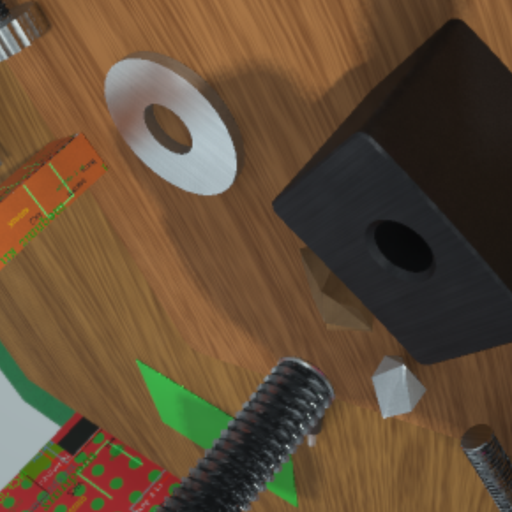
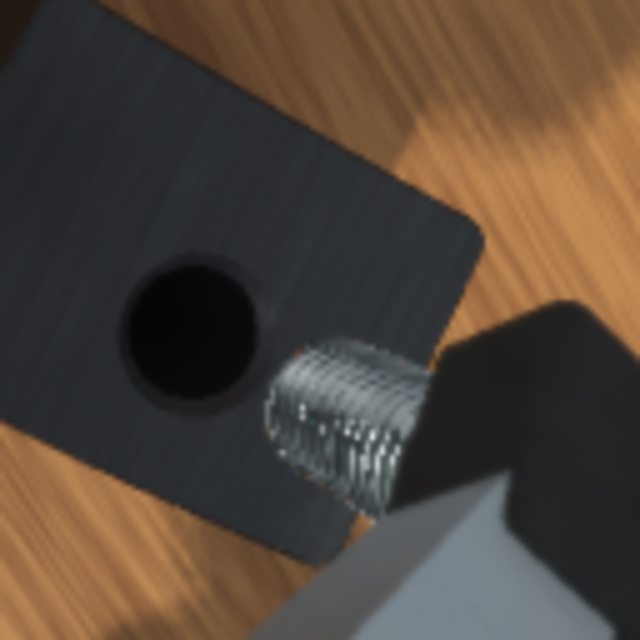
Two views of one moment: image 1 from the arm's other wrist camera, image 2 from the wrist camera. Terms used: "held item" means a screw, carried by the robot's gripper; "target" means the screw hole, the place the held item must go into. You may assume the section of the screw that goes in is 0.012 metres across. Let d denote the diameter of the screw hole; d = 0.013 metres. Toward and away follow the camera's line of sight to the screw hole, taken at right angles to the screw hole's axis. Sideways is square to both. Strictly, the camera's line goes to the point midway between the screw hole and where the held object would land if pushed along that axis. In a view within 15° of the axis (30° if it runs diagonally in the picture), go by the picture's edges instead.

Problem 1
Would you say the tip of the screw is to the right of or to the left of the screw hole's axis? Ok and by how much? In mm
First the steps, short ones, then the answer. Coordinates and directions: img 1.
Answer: Tip at (308, 378), screw hole at (399, 251)
Gap along the axis ≈ 32.8 mm
Pushed straight in, it lands at (400, 253)
Its miss has a component of 1.5 px to the right
Scale that way ≈ 5.18 px/mm
Offset = 1.5 / 5.18 = 0.3 mm
Answer: 0.3 mm right

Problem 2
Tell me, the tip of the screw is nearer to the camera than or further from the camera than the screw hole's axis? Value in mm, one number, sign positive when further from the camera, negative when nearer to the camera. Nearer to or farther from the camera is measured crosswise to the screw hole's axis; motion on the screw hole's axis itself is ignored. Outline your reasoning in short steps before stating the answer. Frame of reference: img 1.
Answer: Img 1: tip at (308, 378), screw hole at (399, 251)
Img 2: tip at (332, 408), screw hole at (199, 335)
Let g be the gap along the axis, d the offset away from img 1's camera, and s the offset to the right in img 1
s ≈ 0.3 mm
In img 1 it looks 26.3 mm out along the axis: 0.8 g + 0.6 d = 26.3
In img 2 it looks -0.1 mm across the axis (down is positive): -0.94 d + 0.34 s = -0.1
Solving: g = 32.7 mm, d = 0.2 mm
Answer: 0.2
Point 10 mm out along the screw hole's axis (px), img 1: (374, 286)
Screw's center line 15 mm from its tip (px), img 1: (256, 444)
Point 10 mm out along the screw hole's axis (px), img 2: (235, 356)
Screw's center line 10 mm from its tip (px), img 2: (384, 436)
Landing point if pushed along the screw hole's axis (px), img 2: (196, 333)
